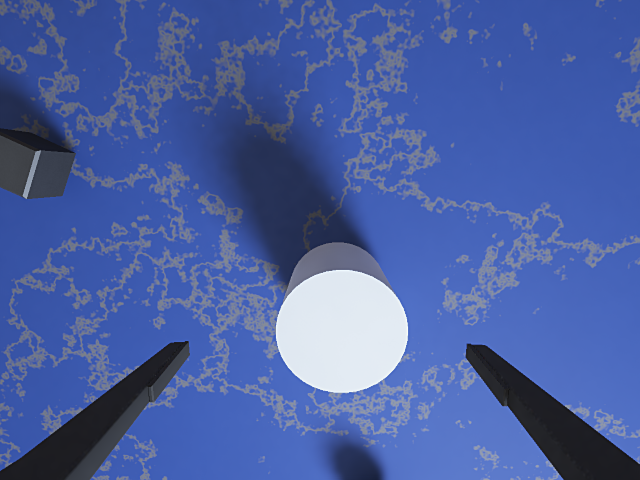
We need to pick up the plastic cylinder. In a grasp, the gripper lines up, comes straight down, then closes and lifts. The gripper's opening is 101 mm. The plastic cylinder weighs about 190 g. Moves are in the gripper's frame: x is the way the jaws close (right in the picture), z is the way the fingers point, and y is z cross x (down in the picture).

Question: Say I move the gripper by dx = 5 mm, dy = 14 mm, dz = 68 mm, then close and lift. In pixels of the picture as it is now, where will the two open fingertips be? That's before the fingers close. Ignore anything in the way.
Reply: (247, 311) and (425, 312)

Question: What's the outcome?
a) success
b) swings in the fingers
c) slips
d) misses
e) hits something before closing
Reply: a

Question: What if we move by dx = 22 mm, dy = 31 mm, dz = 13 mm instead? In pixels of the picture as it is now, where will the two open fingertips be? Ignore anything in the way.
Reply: (259, 399) and (500, 401)

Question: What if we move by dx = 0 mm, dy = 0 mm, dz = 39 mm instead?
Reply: (222, 307) and (434, 308)

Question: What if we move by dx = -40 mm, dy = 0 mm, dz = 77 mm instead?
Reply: (173, 282) and (344, 283)

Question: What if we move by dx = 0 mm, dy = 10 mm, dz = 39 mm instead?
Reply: (222, 326) and (431, 327)
